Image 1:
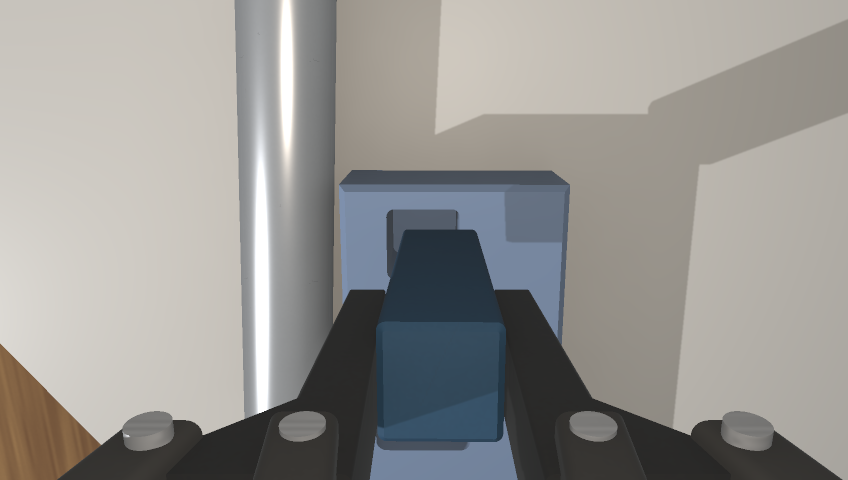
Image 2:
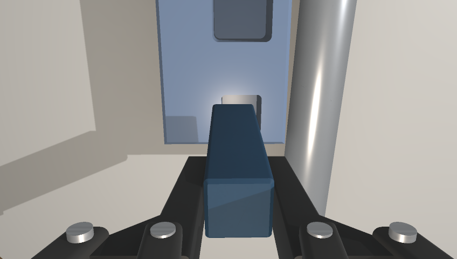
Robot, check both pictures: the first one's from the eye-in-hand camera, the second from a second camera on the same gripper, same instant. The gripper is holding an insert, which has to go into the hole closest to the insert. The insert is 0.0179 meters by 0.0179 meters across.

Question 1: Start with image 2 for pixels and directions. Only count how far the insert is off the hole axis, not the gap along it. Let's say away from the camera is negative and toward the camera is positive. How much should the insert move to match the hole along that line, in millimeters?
-1.1 mm
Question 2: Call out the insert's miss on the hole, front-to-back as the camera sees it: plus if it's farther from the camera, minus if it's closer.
-1.1 mm
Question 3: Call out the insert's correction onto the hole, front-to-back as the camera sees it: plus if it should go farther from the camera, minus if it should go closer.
+1.1 mm
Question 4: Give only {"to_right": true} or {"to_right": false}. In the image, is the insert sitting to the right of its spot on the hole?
{"to_right": false}
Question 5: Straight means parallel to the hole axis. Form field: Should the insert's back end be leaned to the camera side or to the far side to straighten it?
The back end should be leaned 2° to the camera side.
